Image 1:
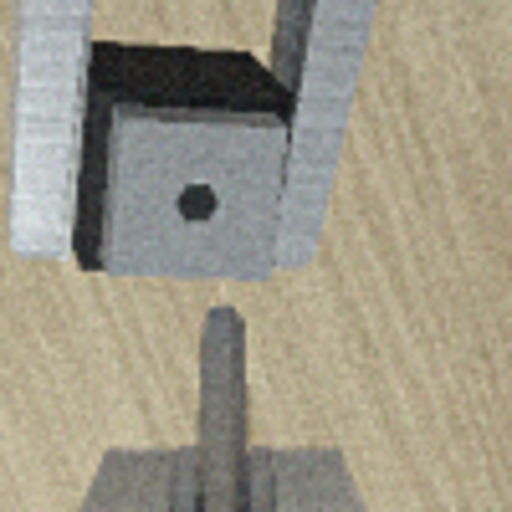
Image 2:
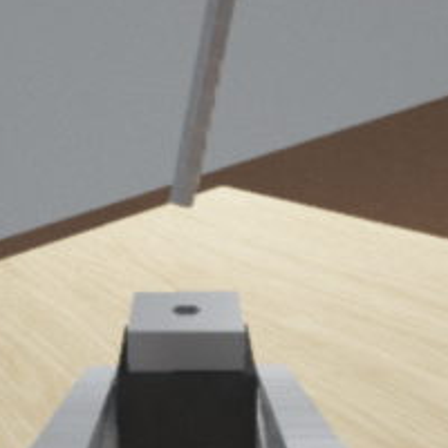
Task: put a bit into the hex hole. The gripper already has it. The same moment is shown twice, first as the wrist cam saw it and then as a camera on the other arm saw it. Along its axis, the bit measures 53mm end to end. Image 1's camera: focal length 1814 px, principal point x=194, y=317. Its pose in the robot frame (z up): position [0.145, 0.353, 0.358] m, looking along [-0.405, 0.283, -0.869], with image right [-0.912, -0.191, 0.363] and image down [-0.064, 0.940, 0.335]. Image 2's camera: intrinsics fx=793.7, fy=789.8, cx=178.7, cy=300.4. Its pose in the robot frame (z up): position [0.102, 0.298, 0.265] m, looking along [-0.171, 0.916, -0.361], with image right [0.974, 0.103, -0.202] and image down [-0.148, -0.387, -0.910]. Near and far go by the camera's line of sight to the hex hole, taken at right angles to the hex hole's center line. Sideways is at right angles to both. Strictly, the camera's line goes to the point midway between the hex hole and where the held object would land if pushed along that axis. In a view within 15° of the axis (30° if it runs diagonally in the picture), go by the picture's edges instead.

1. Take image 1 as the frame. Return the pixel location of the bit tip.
x=222, y=322
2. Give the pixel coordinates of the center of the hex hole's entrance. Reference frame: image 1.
x=197, y=202
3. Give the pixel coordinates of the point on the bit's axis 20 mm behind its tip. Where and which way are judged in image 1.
x=223, y=420
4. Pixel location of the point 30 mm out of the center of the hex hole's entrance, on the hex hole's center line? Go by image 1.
x=280, y=333
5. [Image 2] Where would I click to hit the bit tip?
x=181, y=204
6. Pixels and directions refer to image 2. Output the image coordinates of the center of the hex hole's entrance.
x=185, y=309
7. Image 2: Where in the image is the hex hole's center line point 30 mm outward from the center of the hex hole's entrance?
x=183, y=52
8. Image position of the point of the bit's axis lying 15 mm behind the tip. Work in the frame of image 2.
x=205, y=81
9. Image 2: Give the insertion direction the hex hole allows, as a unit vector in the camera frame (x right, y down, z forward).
[0.01, 0.93, 0.36]
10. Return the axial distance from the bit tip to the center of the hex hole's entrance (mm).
11.6
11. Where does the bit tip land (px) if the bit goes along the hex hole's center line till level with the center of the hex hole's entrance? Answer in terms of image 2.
x=182, y=292
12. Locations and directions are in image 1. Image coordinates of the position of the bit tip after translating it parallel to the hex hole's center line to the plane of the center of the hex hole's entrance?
x=195, y=273
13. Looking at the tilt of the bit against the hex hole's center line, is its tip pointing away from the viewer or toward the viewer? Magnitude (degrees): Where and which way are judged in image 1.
7° away
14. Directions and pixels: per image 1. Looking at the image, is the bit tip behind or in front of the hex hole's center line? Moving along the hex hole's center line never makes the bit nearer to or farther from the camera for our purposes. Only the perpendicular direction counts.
Behind
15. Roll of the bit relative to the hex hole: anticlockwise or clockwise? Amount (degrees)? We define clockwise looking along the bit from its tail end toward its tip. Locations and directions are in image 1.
Unclear from this view: probably between 2° clockwise and 28° anticlockwise. A closer look or another angle would help.
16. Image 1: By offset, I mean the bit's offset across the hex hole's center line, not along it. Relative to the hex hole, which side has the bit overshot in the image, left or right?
Left
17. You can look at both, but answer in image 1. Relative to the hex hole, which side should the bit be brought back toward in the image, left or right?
Right
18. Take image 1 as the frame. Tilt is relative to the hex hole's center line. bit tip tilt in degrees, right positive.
9
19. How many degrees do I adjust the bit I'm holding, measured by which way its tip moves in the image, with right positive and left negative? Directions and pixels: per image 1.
-9°
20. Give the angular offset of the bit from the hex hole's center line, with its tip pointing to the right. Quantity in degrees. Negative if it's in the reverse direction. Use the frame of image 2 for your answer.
-11
